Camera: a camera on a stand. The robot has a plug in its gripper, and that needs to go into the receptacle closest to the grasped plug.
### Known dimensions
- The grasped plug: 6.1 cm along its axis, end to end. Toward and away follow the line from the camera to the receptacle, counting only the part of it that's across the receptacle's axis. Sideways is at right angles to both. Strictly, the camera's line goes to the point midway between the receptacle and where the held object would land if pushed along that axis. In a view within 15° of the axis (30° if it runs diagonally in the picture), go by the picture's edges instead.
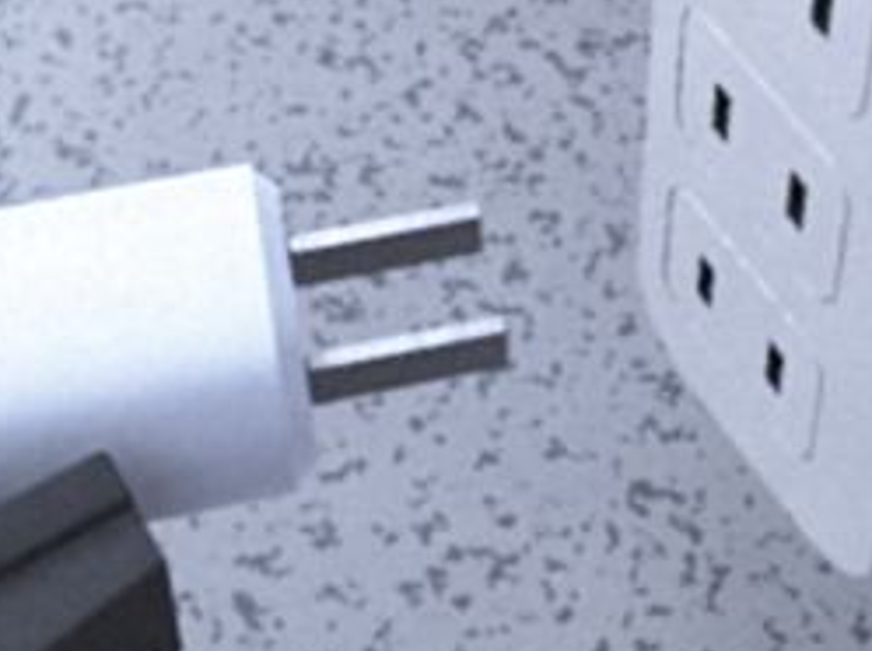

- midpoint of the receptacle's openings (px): (758, 156)
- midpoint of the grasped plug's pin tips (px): (495, 283)
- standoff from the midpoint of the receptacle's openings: 30 mm
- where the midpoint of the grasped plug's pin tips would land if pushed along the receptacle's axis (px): (750, 145)
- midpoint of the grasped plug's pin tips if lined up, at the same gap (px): (502, 294)
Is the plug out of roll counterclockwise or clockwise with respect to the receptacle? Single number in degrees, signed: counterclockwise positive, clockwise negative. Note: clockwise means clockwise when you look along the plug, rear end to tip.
-1
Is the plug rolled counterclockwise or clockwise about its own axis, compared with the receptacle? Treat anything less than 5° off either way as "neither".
neither
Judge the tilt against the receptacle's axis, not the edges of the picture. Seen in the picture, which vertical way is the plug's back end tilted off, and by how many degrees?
Up, 17°
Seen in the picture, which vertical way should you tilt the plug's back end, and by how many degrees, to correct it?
Down, 17°
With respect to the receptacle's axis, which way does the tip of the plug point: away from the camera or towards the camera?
towards
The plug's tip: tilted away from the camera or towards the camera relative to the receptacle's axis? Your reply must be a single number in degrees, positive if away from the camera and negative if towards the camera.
-12
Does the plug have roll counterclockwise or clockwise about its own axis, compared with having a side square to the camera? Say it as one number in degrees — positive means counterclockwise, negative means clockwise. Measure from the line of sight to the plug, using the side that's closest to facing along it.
33
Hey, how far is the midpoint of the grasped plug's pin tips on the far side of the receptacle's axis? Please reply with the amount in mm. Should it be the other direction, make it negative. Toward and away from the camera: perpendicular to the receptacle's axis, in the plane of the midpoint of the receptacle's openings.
0
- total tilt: 21°
